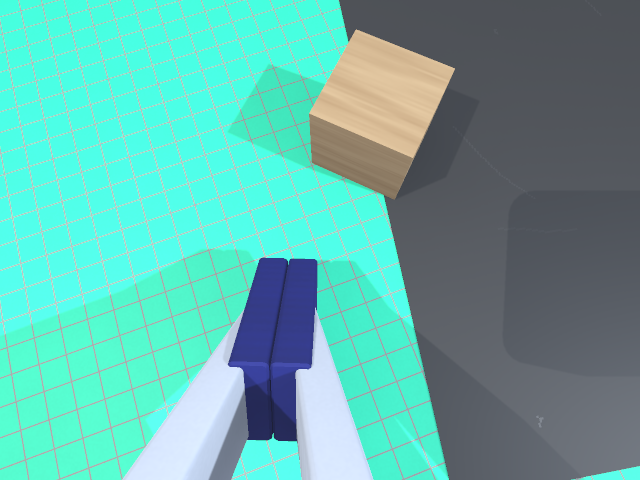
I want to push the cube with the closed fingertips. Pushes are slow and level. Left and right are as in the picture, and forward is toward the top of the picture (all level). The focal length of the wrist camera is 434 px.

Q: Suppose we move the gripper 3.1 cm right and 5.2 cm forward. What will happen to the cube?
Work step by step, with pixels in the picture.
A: The push goes from [289, 290] to [390, 124].
In the picture, it goes mostly up.
The center of mass is at [376, 120].
The push's line passes right of the center of mass.
Pushing up, right of the center of mass, turns it counterclockwise.
Answer: It slides, and turns counterclockwise by about 25° (seen from above).
